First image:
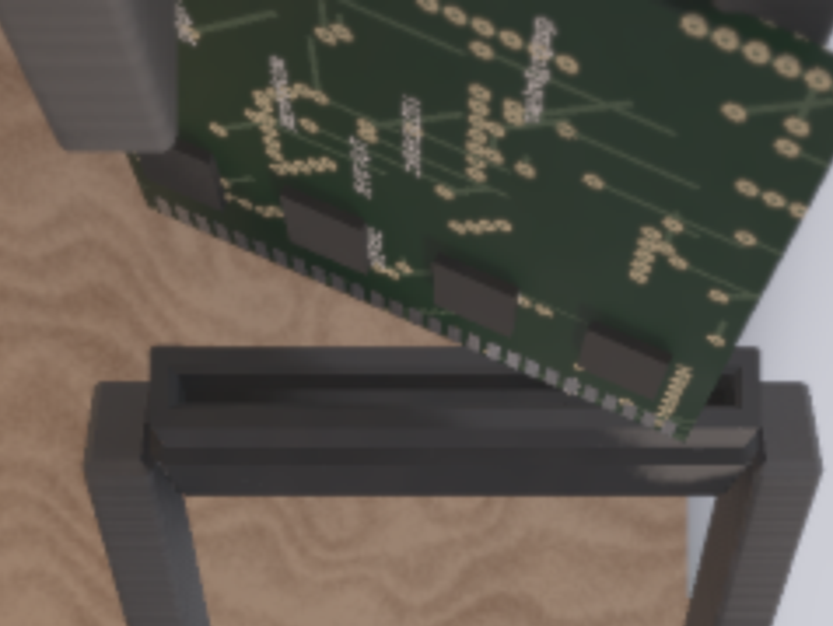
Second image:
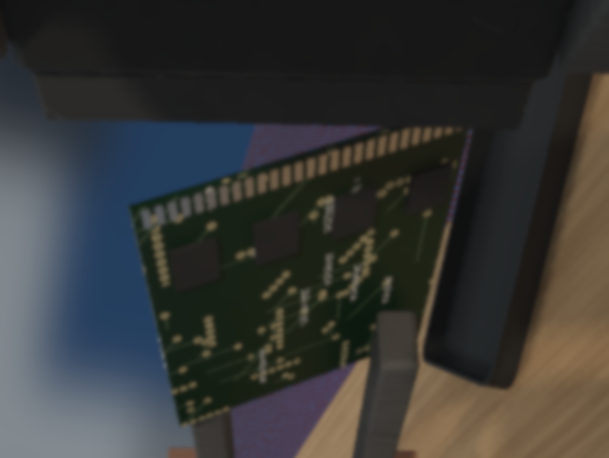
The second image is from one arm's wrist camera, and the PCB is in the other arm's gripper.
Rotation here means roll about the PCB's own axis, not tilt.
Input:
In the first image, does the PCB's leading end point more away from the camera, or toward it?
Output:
Away

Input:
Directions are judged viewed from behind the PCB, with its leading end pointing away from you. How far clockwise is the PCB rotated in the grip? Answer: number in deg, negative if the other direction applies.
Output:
24
